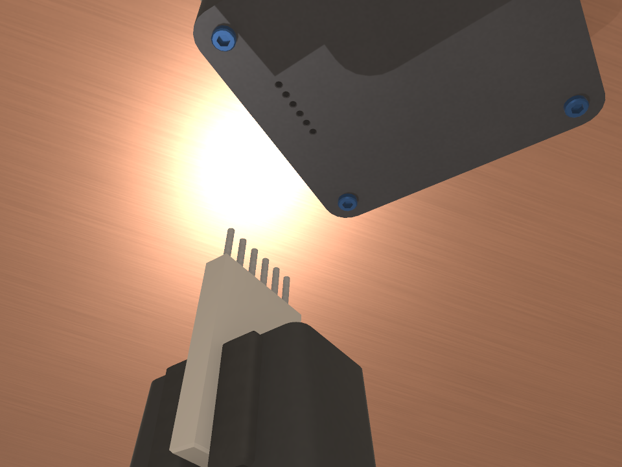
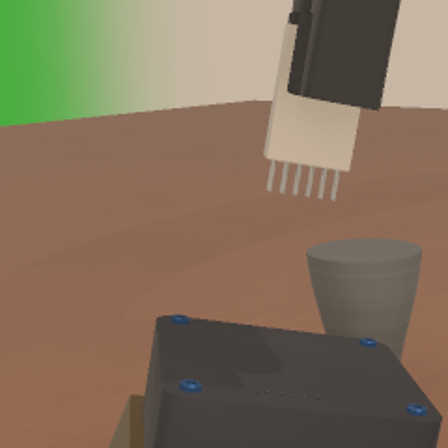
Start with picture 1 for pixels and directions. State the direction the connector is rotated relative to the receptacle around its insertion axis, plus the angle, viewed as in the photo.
counterclockwise, 5°
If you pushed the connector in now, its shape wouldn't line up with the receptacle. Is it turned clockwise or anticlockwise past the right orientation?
It's turned anticlockwise past it.
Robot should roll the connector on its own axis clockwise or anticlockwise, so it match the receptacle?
clockwise
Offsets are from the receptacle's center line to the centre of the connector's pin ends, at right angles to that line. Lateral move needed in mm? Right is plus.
4.3 mm
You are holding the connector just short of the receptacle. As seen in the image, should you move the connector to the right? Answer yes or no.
Yes
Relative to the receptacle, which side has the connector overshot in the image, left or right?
Left
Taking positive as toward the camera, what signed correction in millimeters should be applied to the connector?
-2.3 mm
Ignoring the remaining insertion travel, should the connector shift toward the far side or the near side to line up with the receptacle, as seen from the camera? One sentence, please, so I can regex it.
It should shift toward the far side.
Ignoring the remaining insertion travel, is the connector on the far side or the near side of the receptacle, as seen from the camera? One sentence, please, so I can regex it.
It is on the near side.
